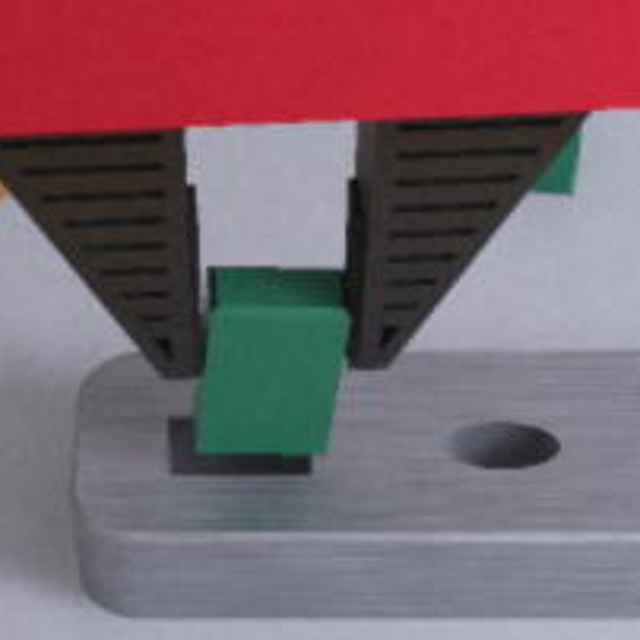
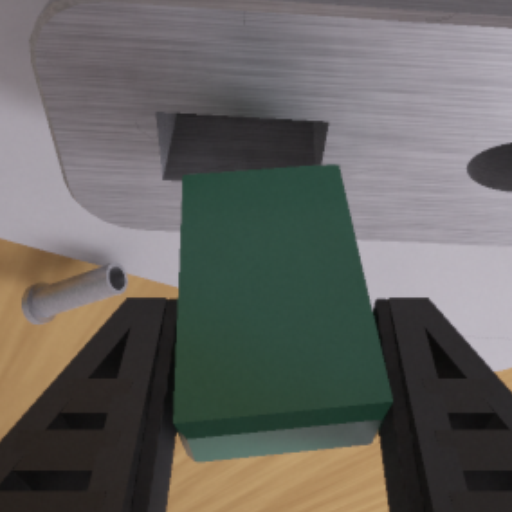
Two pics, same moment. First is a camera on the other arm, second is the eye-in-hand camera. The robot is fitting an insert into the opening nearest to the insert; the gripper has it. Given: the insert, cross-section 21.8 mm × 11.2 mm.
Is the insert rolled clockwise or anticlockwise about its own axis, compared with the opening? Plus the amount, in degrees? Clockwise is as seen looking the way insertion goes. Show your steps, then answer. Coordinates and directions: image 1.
Across its leading end, its midline runs from (201, 432) to (315, 434)
Matched to the opening, that would run from (201, 429) to (315, 437)
So it's rolled about 4° anticlockwise
Final answer: Anticlockwise, 4°

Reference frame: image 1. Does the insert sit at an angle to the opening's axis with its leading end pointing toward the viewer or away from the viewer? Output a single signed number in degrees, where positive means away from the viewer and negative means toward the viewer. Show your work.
Leading end at (258, 433)
30 mm back along its center line: (276, 304)
If it were straight, that would be at (257, 296)
The difference has a component of 7.6 px toward the viewer
At about 4.21 px/mm, that's 7.6 / 4.21 = 1.8 mm
Its back end leans asin(1.8 / 30) = 3° that way, so its leading end points away from the viewer
Final answer: 3

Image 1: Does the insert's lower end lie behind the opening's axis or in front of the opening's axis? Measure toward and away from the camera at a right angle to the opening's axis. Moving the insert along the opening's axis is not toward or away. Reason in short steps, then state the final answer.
Image 1: leading end at (258, 433), opening at (239, 445)
Image 2: leading end at (261, 188), opening at (241, 152)
Let g be the gap along the axis, d the offset away from image 1's camera, and s the offset to the right in image 1
s ≈ 3.3 mm
In image 1 it looks 2.0 mm out along the axis: 0.71 g + 0.7 d = 2.0
In image 2 it looks 5.1 mm out along the axis: 0.7 g - 0.72 d - 0.02 s = 5.1
Solving: g = 5.1 mm, d = -2.3 mm
Final answer: In front

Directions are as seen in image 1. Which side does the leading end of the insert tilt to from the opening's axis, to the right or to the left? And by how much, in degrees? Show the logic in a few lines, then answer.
Leading end at (258, 433)
30 mm back along its center line: (276, 304)
If it were straight, that would be at (257, 296)
The difference has a component of 18.6 px to the right
At about 6.36 px/mm, that's 18.6 / 6.36 = 2.9 mm
Its back end leans asin(2.9 / 30) = 6° that way, so its leading end points to the left
Final answer: Left, 6°
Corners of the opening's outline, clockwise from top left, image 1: (168, 416), (311, 416), (312, 475), (165, 475)
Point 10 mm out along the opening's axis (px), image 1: (238, 403)
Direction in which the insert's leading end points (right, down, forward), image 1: [-0.11, 0.58, 0.81]
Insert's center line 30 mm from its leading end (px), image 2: (281, 403)
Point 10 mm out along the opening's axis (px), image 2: (238, 202)
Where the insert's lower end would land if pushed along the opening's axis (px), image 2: (262, 163)
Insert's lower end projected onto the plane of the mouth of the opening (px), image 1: (258, 454)

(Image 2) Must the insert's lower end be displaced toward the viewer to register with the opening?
Yes
